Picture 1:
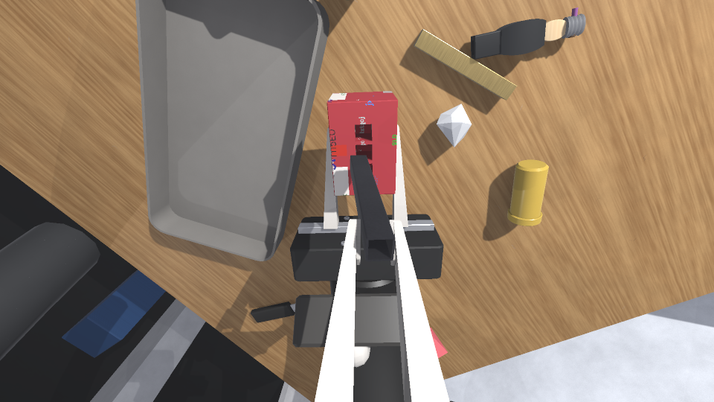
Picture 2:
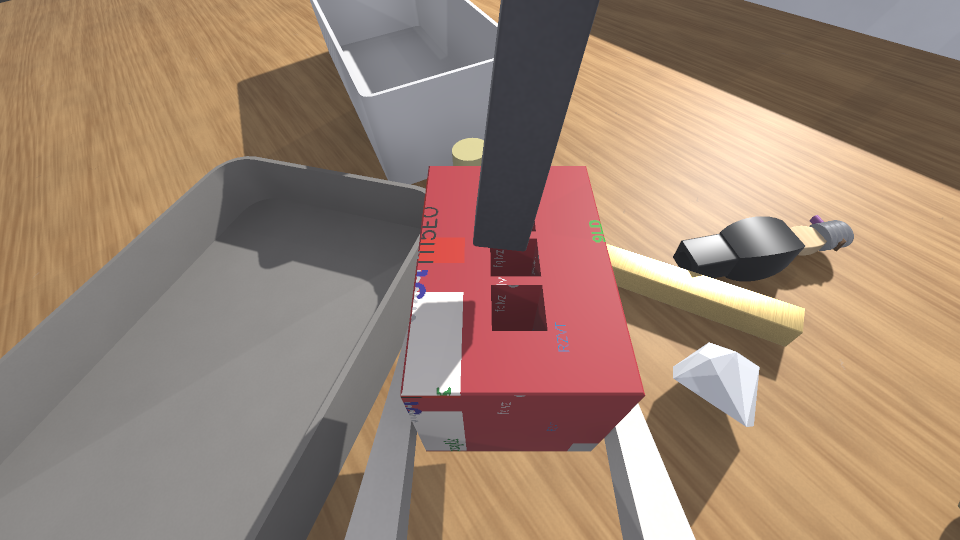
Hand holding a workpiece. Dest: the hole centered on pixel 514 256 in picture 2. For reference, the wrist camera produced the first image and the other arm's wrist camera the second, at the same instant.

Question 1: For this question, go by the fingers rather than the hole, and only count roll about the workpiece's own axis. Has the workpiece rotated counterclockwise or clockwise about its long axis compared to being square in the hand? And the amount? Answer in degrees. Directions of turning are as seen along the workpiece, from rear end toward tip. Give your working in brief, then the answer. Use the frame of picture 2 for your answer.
Across its tip, its midline runs from (474, 226) to (526, 231)
Square in the fingers, that would run from (474, 226) to (526, 231)
So it's rolled about 0°
Answer: 0°
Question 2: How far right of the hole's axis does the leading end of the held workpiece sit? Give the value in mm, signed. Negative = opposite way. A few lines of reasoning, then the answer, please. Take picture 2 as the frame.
Tip at (500, 229), hole at (514, 256)
Gap along the axis ≈ 11.6 mm
Pushed straight in, it lands at (497, 266)
Its miss has a component of 15.8 px left
Scale that way ≈ 4.62 px/mm
Offset = 15.8 / 4.62 = 3.4 mm
Answer: -3.4
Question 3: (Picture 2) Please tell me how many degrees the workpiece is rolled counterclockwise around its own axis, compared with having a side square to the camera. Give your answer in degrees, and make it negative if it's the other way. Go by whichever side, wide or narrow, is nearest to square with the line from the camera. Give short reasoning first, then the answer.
Across its tip, its midline runs from (474, 226) to (526, 231)
Square to the camera, that would run from (474, 224) to (525, 234)
So it's rolled about 7° counterclockwise
Answer: 7
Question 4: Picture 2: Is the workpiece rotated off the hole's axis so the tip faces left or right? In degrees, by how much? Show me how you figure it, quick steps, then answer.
Tip at (500, 229)
30 mm back along its center line: (531, 71)
If it were straight, that would be at (509, 70)
The difference has a component of 21.8 px right
At about 7.7 px/mm, that's 21.8 / 7.7 = 2.8 mm
Its rear end leans asin(2.8 / 30) = 5° that way, so its tip points left
Answer: left, 5°
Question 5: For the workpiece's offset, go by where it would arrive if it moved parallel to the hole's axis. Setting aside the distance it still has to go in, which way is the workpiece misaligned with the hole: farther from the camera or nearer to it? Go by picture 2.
Nearer
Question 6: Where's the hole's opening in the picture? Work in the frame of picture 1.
(363, 152)
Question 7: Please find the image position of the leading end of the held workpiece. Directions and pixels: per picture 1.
(358, 162)
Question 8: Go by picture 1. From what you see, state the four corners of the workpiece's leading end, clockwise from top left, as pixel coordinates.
(350, 155), (366, 155), (366, 170), (350, 170)
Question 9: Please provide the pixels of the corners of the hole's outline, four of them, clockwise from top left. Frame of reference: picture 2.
(489, 238), (536, 238), (541, 276), (490, 276)
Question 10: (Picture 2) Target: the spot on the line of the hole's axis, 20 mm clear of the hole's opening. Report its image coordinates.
(522, 186)
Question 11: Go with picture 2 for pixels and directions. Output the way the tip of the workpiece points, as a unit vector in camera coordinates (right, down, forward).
[-0.10, 0.60, 0.79]
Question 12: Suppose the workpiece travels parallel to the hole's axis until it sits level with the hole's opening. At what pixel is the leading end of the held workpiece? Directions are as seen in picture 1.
(358, 156)
